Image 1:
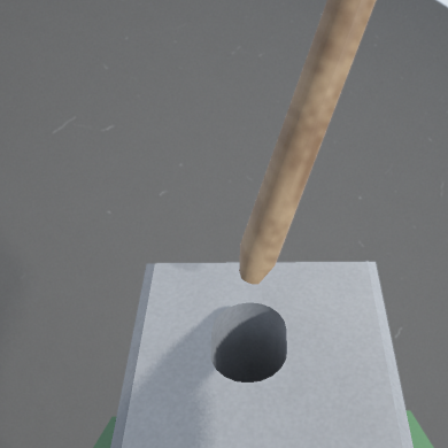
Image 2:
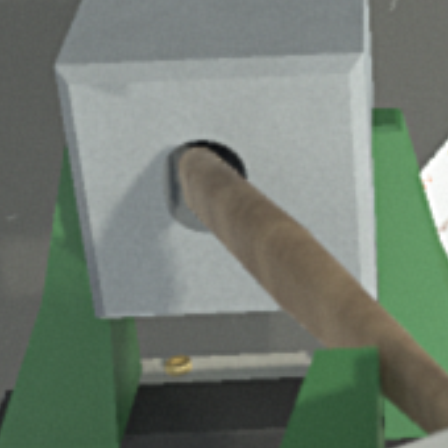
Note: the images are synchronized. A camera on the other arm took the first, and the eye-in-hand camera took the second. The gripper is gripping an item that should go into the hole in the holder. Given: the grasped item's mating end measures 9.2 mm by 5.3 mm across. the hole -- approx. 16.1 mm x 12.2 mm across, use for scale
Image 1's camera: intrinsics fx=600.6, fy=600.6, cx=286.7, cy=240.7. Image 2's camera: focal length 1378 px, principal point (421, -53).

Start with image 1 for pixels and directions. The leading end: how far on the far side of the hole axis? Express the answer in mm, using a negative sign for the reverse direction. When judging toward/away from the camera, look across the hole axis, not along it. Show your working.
Image 1: leading end at (249, 276), hole at (249, 340)
Image 2: leading end at (195, 175), hole at (205, 187)
Let g be the gap along the axis, d the offset away from image 1's camera, and s the offset to the right in image 1
s ≈ 0.4 mm
In image 1 it looks 10.2 mm out along the axis: 0.62 g + 0.78 d = 10.2
In image 2 it looks -1.4 mm out along the axis: 0.58 g - 0.78 d - 0.23 s = -1.4
Solving: g = 7.4 mm, d = 7.2 mm
=> 7.2
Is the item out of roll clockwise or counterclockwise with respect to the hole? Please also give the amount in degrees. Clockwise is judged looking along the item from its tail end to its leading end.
Counterclockwise, 5°
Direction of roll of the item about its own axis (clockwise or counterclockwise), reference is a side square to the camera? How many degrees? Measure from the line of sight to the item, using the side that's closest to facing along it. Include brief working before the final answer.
Across its leading end, its midline runs from (240, 274) to (258, 278)
Square to the camera, that would run from (240, 272) to (258, 279)
So it's rolled about 16° counterclockwise
=> Counterclockwise, 16°
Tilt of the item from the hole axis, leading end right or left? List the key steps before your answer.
Leading end at (249, 276)
30 mm back along its center line: (315, 97)
If it were straight, that would be at (244, 112)
The difference has a component of 75.6 px right
At about 7.29 px/mm, that's 75.6 / 7.29 = 10.4 mm
Its tail end leans asin(10.4 / 30) = 20° that way, so its leading end points left
=> Left
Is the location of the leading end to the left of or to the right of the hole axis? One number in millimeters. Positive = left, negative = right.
-0.4
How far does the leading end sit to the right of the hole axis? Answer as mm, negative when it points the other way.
0.4
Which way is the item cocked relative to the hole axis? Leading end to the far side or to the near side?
Near side
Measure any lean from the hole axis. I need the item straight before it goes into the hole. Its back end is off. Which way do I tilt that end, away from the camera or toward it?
Toward the camera.
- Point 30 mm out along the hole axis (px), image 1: (244, 192)
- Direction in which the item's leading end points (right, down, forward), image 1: [-0.34, 0.89, 0.31]
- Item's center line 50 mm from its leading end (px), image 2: (289, 264)
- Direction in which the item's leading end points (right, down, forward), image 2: [-0.35, -0.03, 0.94]
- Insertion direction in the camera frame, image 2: [-0.03, -0.42, 0.91]
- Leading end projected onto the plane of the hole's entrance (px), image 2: (201, 145)
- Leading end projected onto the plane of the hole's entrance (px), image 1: (250, 306)
